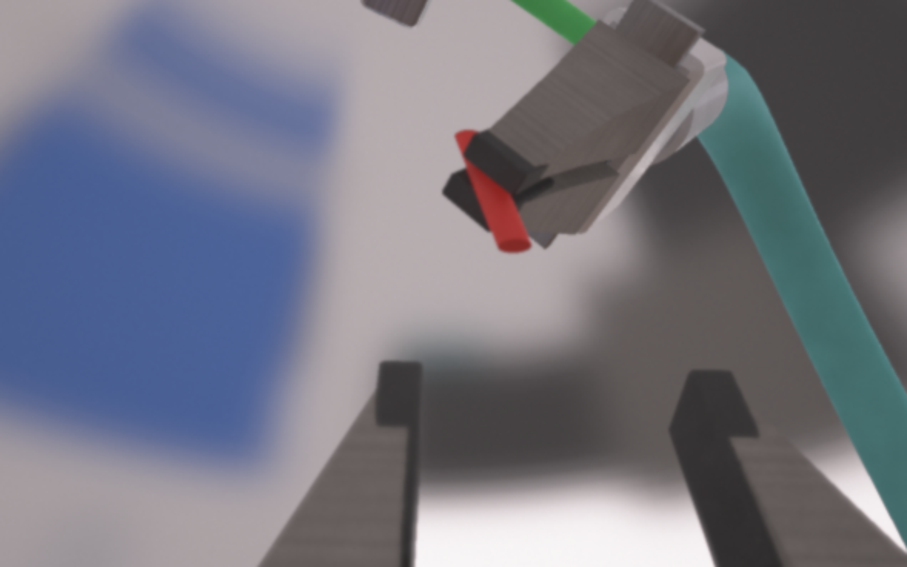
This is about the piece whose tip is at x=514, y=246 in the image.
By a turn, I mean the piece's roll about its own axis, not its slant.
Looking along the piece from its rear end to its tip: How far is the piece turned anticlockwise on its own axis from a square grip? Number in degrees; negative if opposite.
-10.1
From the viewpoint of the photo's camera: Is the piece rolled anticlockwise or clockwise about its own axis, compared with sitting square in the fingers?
Anticlockwise
